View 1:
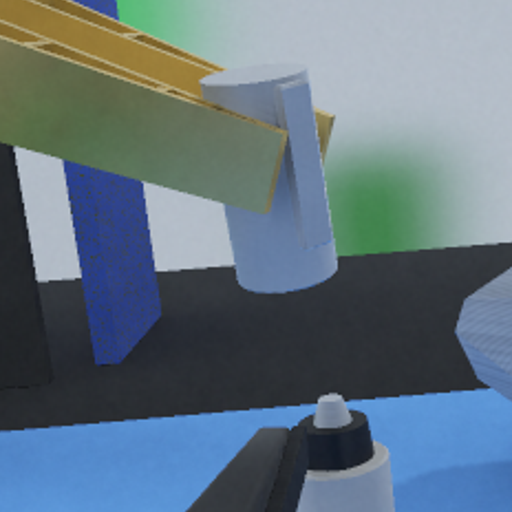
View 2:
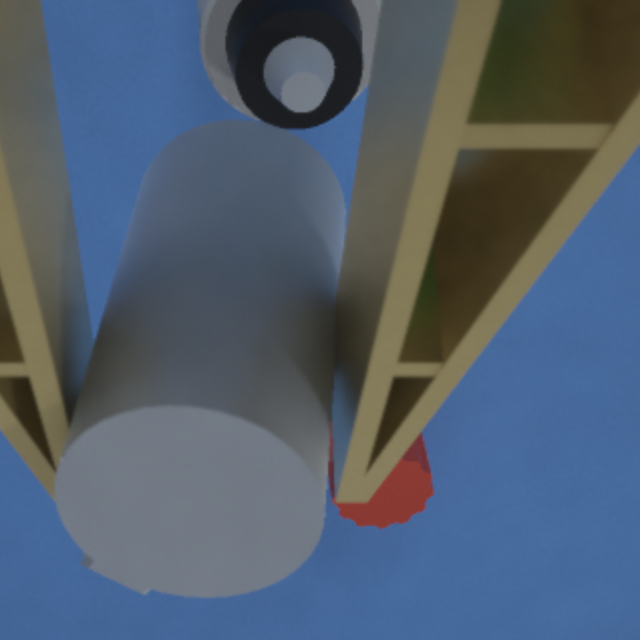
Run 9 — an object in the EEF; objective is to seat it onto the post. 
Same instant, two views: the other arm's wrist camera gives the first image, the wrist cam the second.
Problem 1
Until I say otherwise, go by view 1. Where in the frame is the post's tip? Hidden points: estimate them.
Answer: [330, 398]
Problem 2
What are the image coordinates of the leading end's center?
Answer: [288, 274]
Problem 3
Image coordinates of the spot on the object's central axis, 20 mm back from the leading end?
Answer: [271, 172]
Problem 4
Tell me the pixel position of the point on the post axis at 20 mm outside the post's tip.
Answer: [319, 303]
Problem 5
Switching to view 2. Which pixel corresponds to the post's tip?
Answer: [303, 92]
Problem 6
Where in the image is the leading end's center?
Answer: [241, 213]
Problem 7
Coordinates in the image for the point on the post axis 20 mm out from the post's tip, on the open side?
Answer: [320, 188]
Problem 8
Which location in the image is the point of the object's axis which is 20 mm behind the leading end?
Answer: [217, 348]
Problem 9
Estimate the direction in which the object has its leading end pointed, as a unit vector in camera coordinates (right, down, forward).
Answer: [0.11, -0.69, 0.71]
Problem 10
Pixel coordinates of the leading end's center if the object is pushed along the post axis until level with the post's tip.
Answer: [228, 73]
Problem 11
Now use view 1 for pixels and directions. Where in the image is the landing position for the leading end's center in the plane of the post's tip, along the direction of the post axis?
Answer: [304, 412]
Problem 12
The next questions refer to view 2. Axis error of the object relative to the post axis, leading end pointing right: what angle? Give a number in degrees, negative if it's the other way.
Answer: 8
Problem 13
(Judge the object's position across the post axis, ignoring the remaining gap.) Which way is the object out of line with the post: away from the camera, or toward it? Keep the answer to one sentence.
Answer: It is out of line toward the camera.
